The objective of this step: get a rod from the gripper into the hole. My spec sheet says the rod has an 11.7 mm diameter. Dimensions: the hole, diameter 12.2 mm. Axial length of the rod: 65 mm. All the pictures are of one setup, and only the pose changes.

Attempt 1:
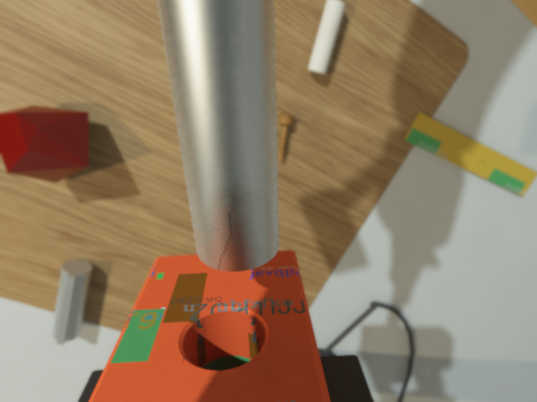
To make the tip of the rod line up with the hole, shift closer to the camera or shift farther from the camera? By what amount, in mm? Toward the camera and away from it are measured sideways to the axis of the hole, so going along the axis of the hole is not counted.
Closer, 3 mm

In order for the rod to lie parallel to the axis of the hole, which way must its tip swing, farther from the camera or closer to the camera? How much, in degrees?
Closer, 7.0°

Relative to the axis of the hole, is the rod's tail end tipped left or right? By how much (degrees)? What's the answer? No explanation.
Left, 1.1°
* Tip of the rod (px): (238, 245)

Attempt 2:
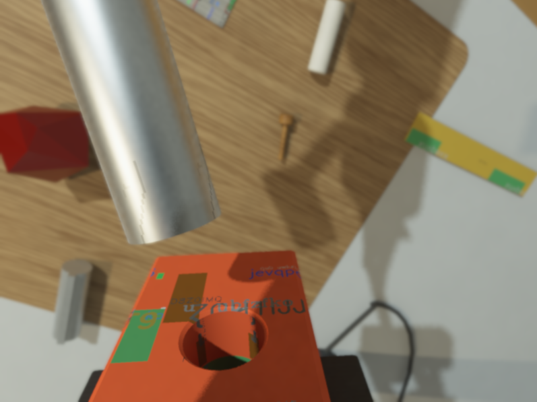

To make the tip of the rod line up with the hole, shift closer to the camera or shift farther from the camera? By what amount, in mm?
Farther, 1 mm

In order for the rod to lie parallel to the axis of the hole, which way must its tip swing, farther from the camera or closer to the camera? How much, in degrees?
Farther, 13.5°

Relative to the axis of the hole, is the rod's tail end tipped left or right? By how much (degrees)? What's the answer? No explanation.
Left, 10.6°
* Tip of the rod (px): (176, 226)

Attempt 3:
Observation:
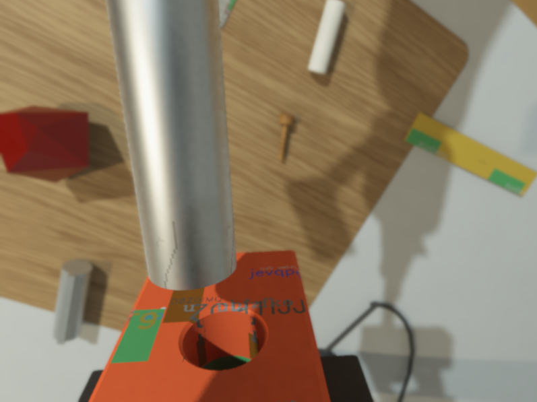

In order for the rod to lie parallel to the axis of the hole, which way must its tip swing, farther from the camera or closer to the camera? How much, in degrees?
Farther, 3.9°

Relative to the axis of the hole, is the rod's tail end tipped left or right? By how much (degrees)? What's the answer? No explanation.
Right, 0.6°
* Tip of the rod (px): (193, 266)

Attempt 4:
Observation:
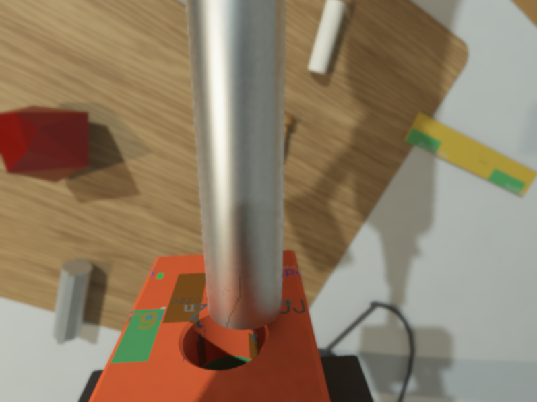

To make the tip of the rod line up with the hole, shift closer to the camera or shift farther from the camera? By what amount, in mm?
Closer, 4 mm

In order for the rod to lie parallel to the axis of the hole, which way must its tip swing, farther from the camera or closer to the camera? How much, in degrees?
Farther, 1.8°

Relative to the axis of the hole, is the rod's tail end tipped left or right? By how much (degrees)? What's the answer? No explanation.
Right, 1.7°
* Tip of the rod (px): (245, 305)

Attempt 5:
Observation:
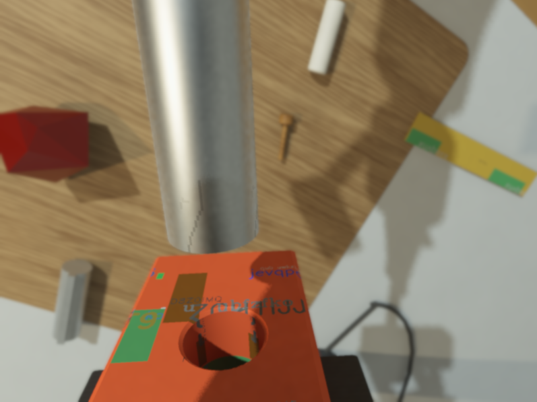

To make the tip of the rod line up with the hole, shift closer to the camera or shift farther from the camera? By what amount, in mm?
0 mm

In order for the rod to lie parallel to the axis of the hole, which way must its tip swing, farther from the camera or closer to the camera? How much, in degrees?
Closer, 0.2°

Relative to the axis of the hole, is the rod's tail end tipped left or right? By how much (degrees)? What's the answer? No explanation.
0.0°
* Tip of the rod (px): (213, 231)

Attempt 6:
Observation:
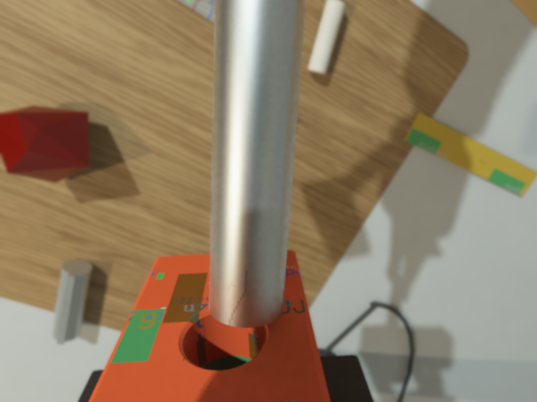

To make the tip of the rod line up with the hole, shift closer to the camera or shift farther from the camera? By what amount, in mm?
Closer, 4 mm

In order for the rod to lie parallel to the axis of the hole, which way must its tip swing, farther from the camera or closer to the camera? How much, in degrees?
Farther, 7.2°

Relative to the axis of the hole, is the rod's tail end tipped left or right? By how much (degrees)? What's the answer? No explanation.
Right, 6.0°
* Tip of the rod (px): (246, 306)

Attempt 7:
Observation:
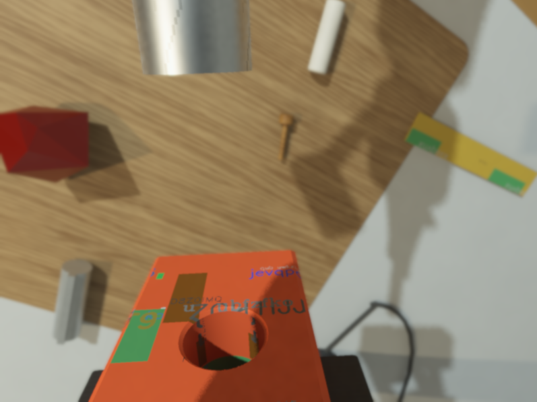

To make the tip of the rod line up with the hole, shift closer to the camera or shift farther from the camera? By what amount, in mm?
0 mm

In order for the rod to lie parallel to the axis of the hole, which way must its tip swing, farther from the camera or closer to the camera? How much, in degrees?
0.0°

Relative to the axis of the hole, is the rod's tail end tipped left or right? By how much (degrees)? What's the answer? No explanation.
0.0°
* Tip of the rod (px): (198, 72)
